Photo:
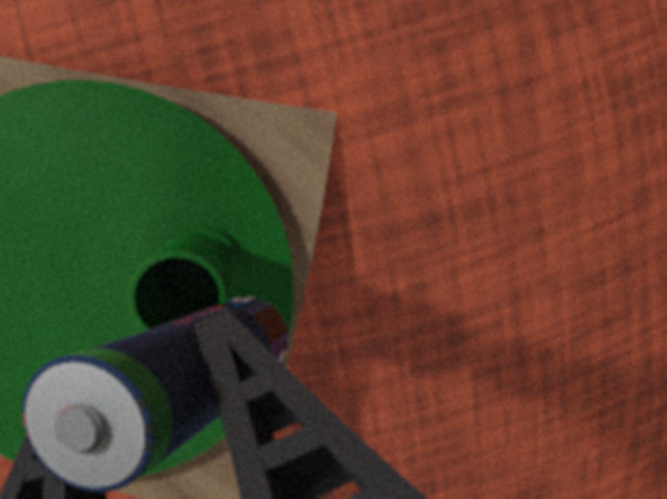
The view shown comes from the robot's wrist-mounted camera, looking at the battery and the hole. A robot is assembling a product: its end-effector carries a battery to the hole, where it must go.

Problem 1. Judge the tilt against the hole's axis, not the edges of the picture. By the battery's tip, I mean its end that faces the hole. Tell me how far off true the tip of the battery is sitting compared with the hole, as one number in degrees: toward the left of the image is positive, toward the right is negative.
-17°
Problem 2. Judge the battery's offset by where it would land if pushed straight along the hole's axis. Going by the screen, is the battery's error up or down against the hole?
The error is down on the screen.
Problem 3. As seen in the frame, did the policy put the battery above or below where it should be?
Below
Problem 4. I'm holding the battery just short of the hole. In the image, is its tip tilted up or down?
Down
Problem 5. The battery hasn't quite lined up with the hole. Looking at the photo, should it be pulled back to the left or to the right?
It should be pulled back to the left.
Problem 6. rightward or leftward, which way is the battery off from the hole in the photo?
rightward
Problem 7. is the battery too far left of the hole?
no
